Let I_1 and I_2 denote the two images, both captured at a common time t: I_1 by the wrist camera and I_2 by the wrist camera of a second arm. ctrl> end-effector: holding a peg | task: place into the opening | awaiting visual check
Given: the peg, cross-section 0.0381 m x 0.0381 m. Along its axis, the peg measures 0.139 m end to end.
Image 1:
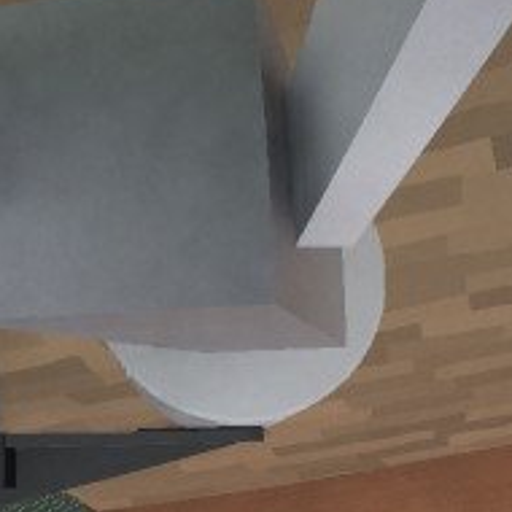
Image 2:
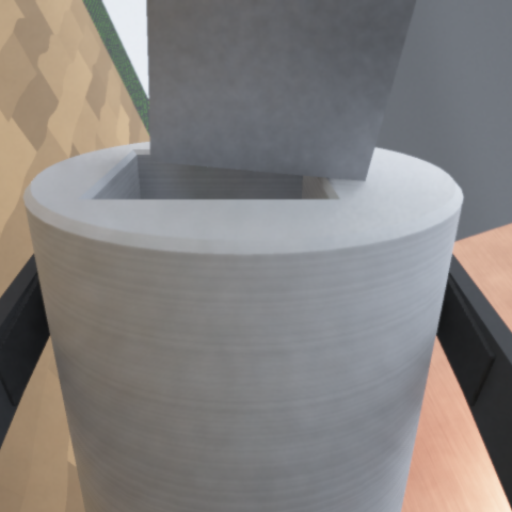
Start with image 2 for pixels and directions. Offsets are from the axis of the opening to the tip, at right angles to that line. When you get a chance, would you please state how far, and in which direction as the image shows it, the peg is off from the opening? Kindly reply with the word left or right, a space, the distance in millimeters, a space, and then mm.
right 8.5 mm
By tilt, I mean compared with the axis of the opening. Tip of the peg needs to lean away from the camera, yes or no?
No
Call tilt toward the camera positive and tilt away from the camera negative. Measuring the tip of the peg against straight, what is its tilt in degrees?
-14°
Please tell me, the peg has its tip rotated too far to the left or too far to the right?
Too far to the left.
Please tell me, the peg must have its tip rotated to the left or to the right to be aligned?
To the right.
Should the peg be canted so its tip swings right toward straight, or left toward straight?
Right
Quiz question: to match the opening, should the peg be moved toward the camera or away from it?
Toward it
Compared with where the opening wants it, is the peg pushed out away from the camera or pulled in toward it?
Pushed out
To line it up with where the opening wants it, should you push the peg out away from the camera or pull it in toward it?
Pull in
